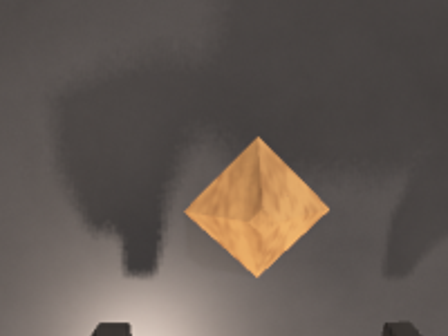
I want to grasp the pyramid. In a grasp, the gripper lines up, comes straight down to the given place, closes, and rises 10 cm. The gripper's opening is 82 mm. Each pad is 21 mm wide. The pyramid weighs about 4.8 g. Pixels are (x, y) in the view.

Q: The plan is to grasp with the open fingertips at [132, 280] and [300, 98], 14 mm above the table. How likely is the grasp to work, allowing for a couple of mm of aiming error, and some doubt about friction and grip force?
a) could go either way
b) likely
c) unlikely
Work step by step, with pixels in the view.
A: Way in: clear.
Between the pads: nothing. They close 4 mm short of it.
Answer: c
